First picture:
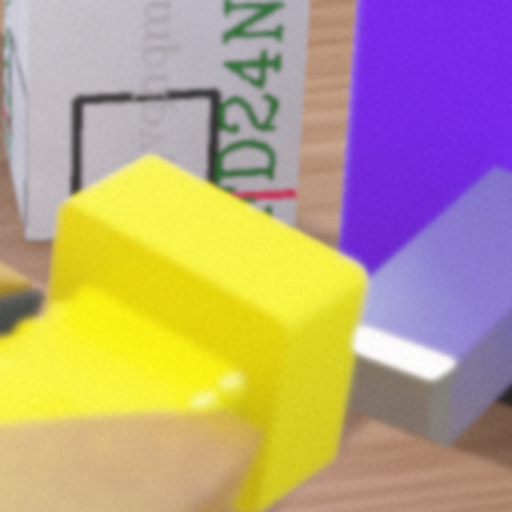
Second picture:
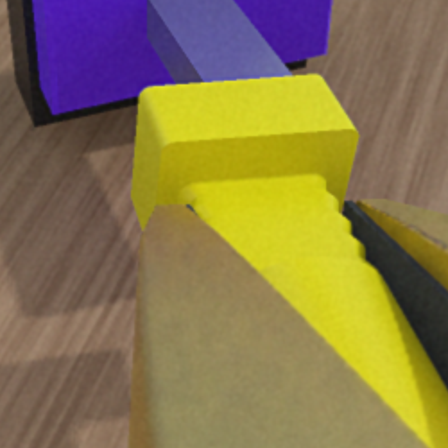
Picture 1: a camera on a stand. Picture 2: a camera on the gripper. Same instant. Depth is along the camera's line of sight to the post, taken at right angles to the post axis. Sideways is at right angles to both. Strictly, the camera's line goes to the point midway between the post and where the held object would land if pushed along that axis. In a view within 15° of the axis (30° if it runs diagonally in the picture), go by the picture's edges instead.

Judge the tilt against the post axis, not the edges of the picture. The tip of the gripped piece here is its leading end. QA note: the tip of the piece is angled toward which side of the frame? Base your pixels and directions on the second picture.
Right
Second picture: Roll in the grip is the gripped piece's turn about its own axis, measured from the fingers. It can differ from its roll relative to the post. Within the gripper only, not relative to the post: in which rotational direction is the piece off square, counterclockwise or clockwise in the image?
Counterclockwise
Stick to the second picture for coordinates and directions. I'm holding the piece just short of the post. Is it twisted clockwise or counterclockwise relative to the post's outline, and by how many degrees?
Clockwise, 5 degrees.
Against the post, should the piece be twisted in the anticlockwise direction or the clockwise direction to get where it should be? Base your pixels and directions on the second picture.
anticlockwise
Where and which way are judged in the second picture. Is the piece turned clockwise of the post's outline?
Yes.
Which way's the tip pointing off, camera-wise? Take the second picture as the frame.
Away from the camera.
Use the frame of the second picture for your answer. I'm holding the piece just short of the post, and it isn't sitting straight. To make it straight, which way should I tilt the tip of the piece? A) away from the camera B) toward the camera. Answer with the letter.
B
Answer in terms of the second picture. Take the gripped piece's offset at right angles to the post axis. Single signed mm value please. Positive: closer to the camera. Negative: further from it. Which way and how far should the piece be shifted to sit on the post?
-10
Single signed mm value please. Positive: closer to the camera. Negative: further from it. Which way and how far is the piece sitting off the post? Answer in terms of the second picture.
10
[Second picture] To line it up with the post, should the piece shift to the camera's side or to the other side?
the other side
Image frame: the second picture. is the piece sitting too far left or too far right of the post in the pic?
too far left
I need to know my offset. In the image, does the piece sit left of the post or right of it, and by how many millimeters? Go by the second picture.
Left of it, 5 mm
